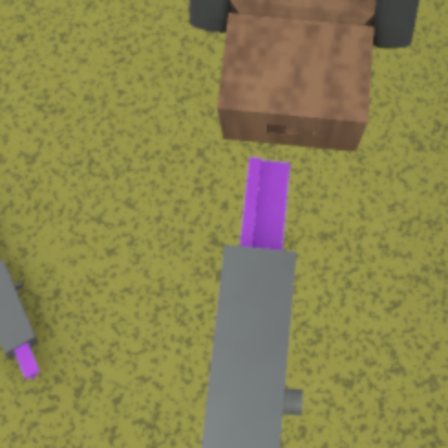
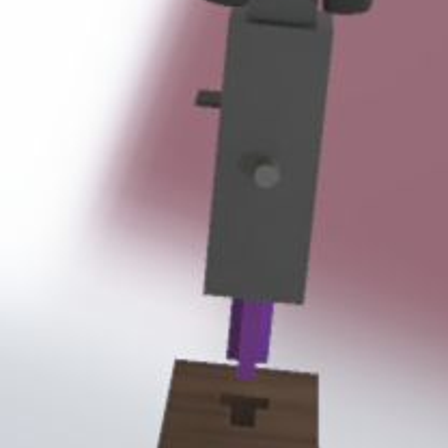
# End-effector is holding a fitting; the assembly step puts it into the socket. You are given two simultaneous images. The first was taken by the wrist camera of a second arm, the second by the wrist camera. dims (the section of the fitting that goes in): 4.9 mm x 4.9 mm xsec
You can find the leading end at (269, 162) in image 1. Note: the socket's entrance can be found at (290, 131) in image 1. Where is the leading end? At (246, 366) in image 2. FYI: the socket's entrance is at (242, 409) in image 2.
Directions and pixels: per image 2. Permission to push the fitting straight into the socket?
Not yet. Shift the fitting 2.2 mm to the near side. Then guide it straight in.
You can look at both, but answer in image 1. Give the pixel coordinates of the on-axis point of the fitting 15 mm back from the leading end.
(256, 292)
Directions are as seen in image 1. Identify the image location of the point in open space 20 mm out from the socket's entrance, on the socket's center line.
(274, 304)
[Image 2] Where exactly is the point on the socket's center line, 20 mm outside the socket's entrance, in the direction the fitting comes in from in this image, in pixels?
(259, 246)
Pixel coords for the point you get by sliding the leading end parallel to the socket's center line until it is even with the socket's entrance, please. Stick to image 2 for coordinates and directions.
(243, 398)
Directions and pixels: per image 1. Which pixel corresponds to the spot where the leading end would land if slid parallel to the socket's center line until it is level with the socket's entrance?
(273, 129)
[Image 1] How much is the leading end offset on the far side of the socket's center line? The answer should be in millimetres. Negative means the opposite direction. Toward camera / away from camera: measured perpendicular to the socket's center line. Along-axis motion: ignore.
0.1
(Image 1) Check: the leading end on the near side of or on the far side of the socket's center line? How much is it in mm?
0.1 mm to the far side
